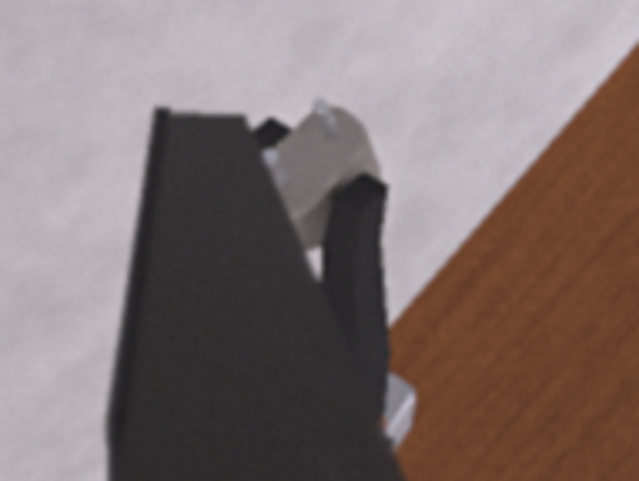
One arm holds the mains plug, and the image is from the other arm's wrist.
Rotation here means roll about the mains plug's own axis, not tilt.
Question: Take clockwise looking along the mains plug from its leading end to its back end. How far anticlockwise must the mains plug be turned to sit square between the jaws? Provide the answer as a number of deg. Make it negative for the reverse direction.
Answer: 10
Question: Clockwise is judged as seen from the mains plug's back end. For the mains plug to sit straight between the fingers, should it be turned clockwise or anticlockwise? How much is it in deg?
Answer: 10° clockwise
